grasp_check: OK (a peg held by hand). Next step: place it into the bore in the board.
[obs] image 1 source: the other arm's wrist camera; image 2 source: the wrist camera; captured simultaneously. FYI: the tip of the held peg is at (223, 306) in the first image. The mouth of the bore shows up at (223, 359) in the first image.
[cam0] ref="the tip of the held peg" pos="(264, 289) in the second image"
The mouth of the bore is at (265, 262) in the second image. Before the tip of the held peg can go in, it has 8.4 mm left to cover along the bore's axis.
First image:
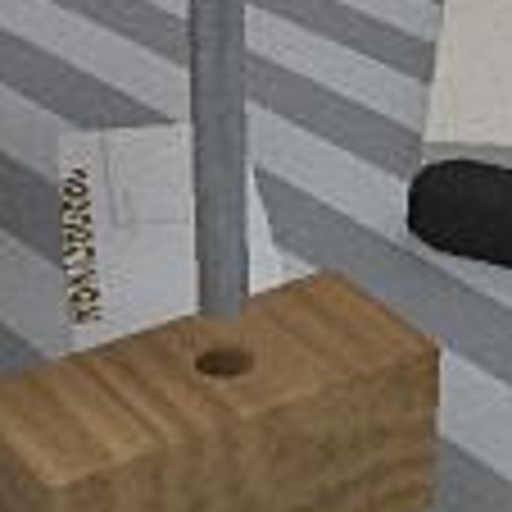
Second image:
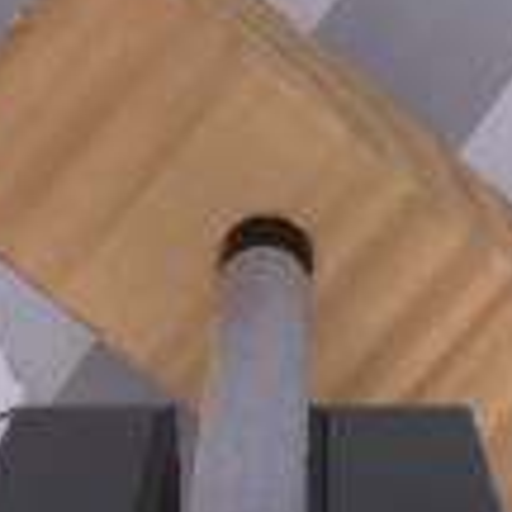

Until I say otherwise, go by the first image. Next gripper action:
It's lined up and straight, so guide it straight in.
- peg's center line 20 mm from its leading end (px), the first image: (219, 169)
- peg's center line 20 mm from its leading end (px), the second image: (258, 373)
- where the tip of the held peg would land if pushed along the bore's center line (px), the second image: (266, 259)
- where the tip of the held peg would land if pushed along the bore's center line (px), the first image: (224, 360)
